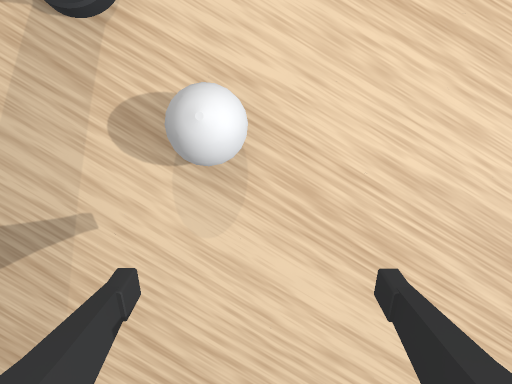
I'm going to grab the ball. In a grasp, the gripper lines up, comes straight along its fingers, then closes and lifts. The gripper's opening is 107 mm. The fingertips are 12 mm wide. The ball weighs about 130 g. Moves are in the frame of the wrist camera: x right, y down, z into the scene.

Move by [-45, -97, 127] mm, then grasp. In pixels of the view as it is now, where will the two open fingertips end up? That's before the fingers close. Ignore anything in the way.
[145, 128] and [265, 127]

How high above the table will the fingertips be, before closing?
44 mm

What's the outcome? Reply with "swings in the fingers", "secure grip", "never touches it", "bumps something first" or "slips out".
secure grip

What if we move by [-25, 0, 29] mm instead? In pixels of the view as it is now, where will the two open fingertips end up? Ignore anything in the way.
[115, 265] and [309, 266]

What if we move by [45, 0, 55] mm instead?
[242, 255] and [410, 255]

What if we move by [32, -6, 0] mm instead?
[209, 267] and [445, 267]

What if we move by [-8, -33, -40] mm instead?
[63, 215] and [401, 215]
